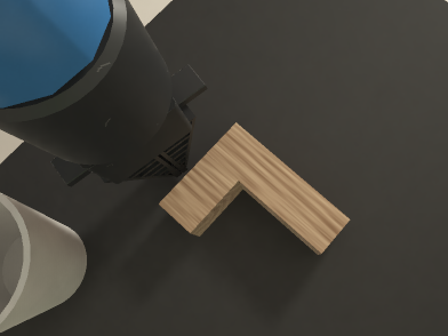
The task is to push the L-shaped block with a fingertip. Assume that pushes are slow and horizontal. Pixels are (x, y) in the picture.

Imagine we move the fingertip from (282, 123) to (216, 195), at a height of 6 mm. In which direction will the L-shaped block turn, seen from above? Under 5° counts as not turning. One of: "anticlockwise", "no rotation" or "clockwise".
anticlockwise
